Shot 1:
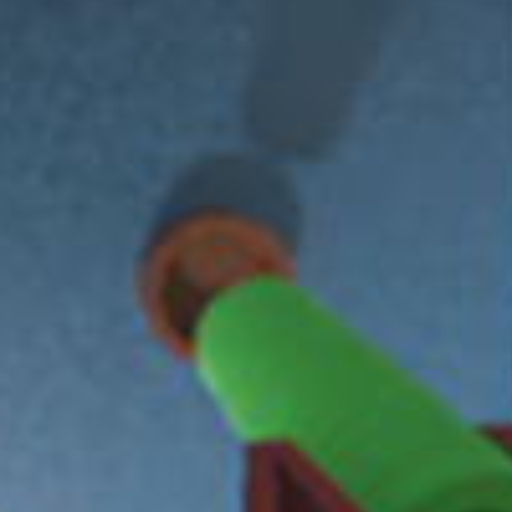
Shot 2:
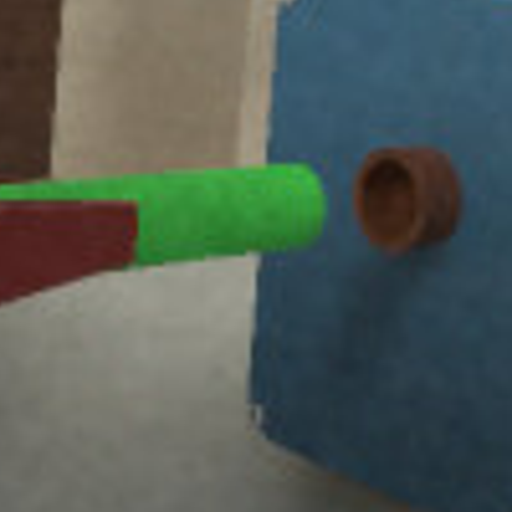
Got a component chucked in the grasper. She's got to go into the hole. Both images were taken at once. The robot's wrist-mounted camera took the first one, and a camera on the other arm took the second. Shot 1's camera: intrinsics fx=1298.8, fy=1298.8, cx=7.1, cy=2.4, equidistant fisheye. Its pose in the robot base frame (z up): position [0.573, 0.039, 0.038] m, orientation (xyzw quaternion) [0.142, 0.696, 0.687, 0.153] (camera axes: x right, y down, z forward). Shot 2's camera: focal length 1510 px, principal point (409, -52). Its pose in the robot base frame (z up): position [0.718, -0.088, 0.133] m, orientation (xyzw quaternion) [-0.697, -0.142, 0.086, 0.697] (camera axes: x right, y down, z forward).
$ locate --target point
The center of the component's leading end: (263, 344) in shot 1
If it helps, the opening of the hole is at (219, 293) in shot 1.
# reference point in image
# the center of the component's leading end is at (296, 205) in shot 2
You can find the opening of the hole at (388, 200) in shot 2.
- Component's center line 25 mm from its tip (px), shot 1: (315, 403)
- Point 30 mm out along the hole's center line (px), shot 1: (267, 347)
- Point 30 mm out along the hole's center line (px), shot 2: (280, 211)
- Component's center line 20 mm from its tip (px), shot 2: (217, 213)
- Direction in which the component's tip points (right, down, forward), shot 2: [0.69, 0.05, 0.72]
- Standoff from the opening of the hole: 25.5 mm
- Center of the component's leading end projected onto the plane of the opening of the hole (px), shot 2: (387, 195)
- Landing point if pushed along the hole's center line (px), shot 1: (223, 299)

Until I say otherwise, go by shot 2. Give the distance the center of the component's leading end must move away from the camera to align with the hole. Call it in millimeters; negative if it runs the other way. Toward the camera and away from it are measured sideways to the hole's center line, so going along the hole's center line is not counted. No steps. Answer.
-0.3

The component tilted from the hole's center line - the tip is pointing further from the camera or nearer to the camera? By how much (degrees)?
0°
